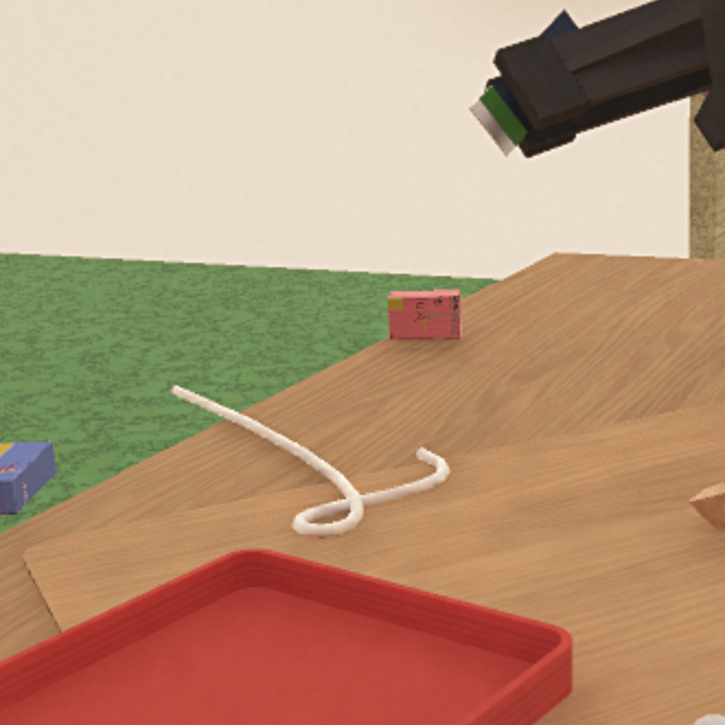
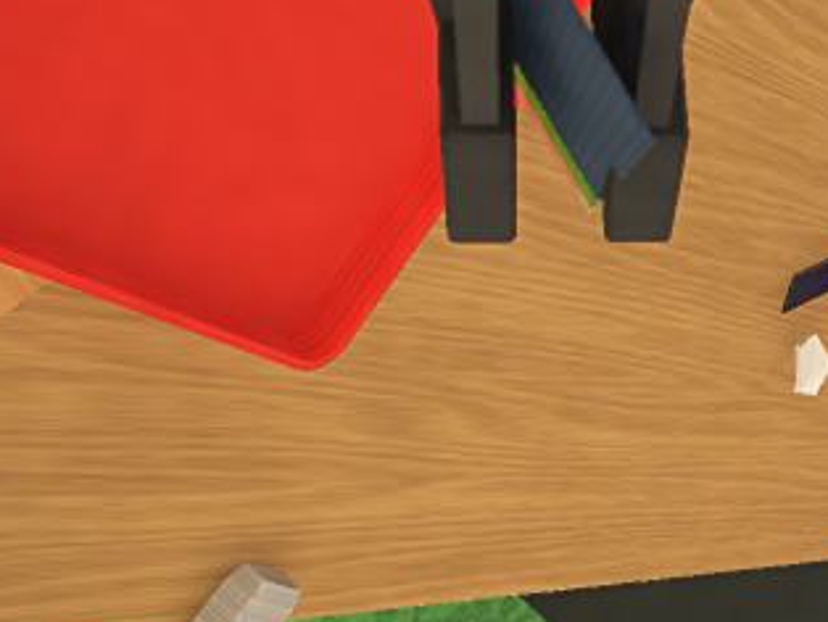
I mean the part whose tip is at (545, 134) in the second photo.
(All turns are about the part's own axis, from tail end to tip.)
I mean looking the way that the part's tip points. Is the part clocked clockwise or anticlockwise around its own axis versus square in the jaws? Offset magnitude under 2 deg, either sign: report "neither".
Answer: anticlockwise

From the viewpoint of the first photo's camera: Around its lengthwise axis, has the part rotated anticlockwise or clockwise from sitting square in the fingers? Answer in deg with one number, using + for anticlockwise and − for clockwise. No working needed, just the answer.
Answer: -29.8

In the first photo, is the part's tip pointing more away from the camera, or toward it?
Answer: toward

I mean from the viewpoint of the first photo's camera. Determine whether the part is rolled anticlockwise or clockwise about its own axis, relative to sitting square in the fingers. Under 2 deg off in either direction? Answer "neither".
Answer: clockwise

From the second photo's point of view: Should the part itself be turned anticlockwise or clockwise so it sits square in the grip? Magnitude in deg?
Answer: clockwise, 29.8 deg
